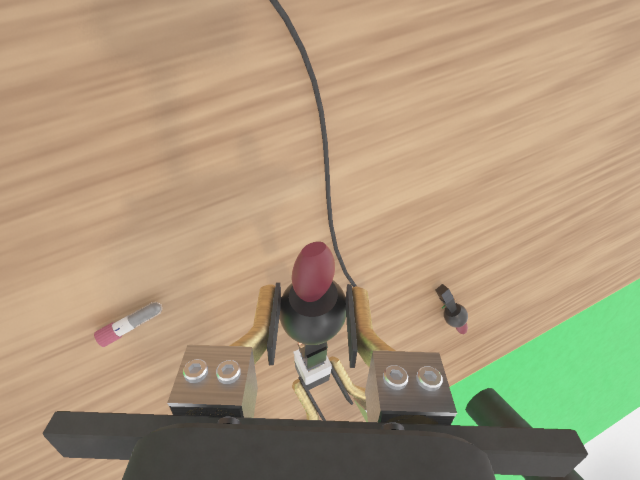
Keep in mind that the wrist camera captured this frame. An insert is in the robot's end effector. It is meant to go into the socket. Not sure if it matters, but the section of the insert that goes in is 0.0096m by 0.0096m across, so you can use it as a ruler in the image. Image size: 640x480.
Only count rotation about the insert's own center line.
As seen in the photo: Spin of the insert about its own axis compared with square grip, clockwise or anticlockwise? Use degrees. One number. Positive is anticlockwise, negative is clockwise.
27
